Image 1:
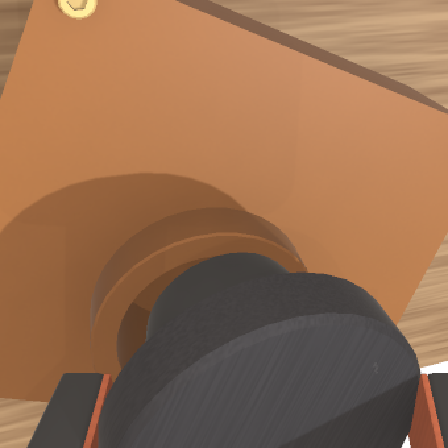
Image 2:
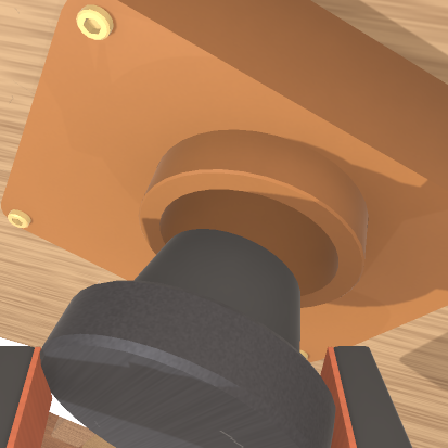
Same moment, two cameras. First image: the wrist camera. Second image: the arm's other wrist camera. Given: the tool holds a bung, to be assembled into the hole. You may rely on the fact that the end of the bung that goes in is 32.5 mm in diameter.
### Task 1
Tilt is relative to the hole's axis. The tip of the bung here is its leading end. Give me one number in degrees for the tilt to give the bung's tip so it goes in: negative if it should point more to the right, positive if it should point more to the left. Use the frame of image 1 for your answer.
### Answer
-4°
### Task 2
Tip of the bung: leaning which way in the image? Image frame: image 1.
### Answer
Left
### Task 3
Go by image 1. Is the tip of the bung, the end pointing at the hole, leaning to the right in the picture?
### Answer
No
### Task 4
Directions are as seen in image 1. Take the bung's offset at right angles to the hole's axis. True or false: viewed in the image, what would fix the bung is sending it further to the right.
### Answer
False
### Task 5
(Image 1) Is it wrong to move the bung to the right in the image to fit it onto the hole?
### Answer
Yes
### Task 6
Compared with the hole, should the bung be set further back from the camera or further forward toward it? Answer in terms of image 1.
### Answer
Further back
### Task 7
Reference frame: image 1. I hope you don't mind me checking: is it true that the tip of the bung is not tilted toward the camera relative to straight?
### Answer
No
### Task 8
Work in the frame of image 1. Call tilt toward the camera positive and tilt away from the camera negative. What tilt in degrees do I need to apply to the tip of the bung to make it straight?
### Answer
-5°
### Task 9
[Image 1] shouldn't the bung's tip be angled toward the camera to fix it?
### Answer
no
